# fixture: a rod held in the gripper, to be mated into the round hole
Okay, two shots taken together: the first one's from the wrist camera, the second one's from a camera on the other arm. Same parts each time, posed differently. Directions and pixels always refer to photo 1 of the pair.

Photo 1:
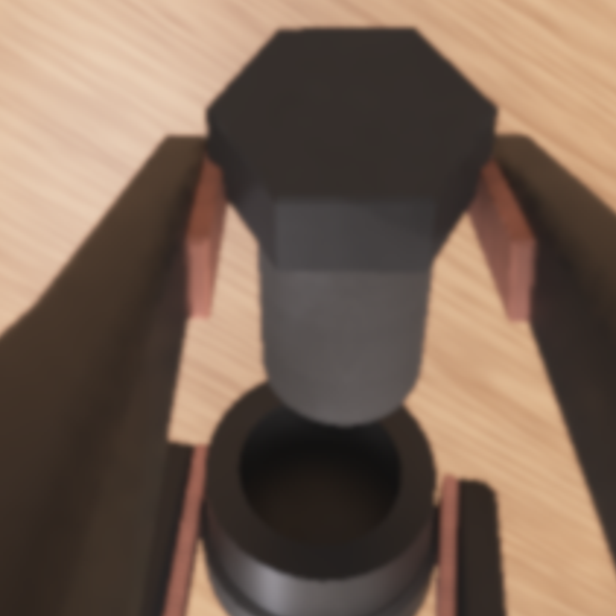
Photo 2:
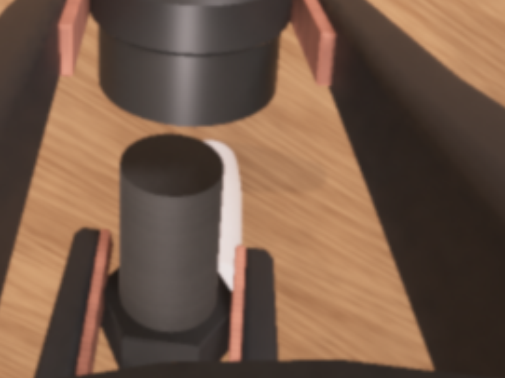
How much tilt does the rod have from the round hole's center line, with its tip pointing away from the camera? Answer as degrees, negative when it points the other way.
0
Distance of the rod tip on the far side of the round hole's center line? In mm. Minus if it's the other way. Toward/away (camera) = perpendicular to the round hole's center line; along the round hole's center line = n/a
+4.0

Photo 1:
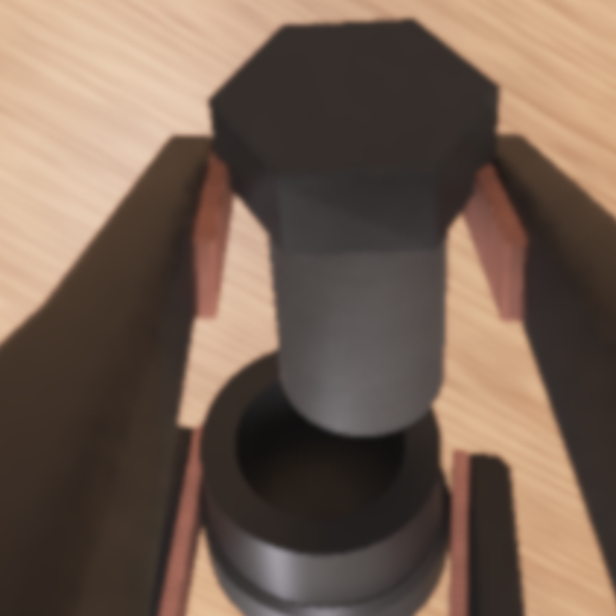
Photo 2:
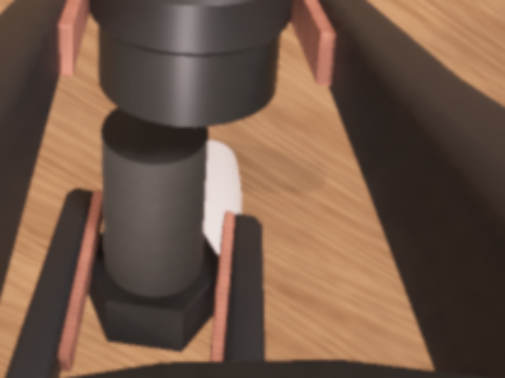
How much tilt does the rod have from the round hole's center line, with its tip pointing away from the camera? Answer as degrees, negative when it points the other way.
-4
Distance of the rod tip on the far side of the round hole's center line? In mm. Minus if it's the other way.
+2.0

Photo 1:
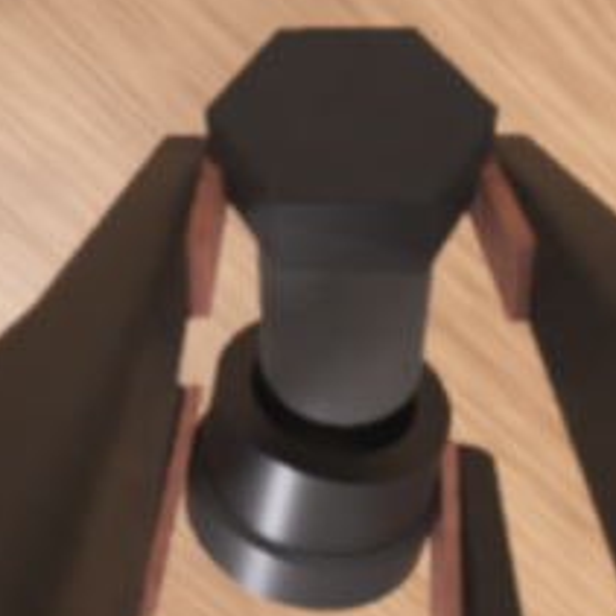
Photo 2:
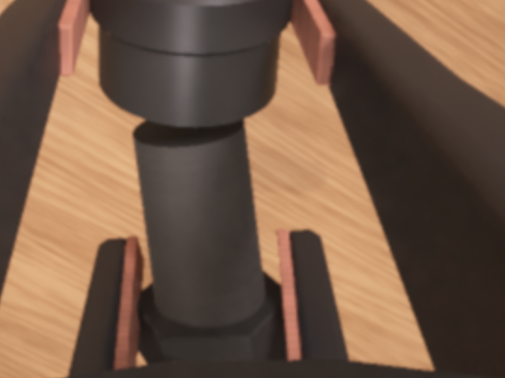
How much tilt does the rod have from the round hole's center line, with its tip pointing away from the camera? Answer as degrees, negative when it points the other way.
+15
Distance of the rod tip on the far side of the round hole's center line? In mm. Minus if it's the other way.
-2.8

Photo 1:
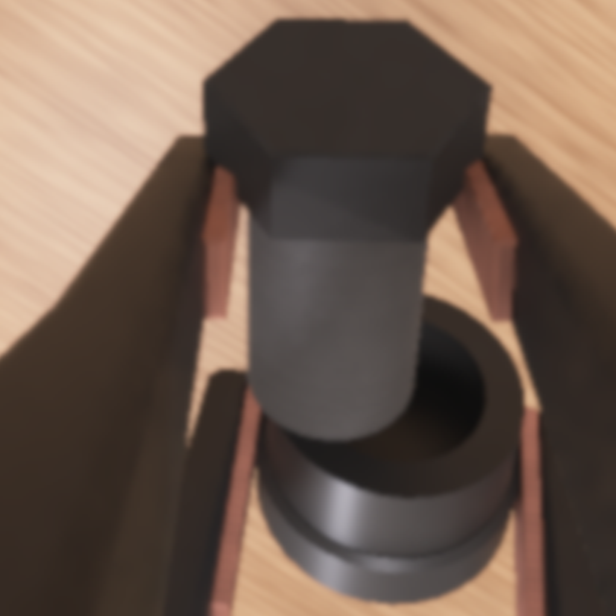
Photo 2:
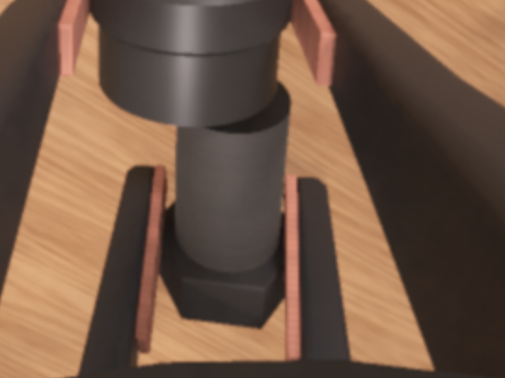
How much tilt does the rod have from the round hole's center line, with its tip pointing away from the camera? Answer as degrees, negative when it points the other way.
-6
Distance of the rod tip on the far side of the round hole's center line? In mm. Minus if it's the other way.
-2.1

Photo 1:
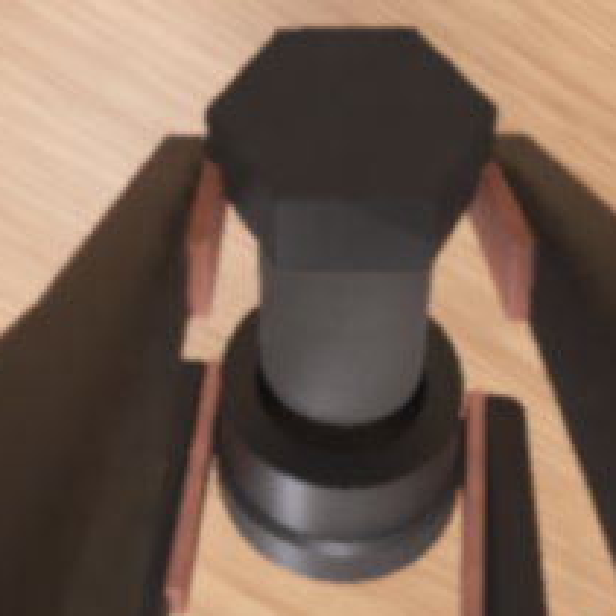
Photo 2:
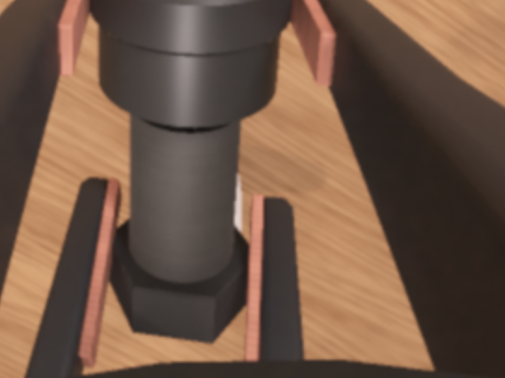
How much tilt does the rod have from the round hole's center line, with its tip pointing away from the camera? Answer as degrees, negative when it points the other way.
0
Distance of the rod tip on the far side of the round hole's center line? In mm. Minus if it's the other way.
0.0

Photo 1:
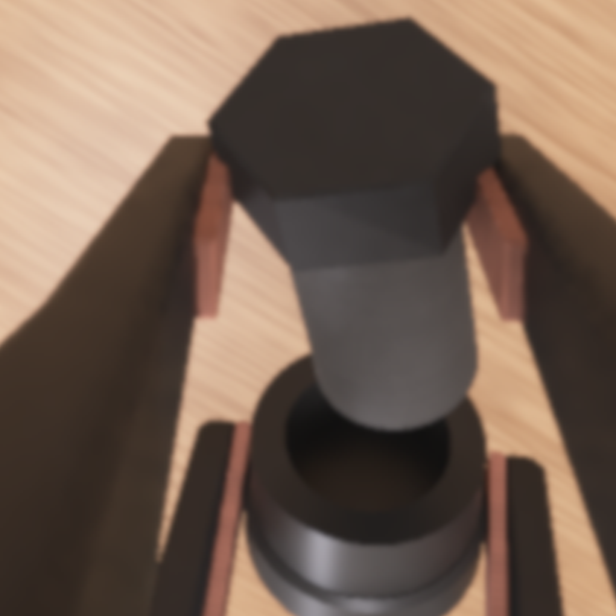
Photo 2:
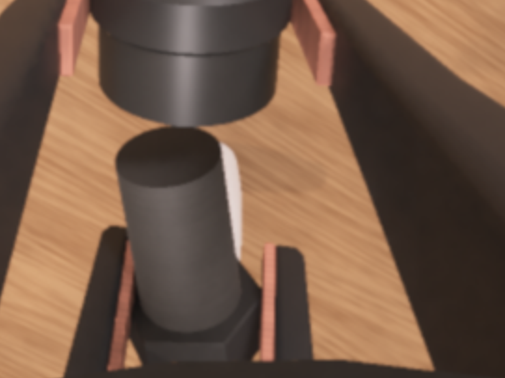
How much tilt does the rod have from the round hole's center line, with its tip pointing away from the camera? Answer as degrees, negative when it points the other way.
+2
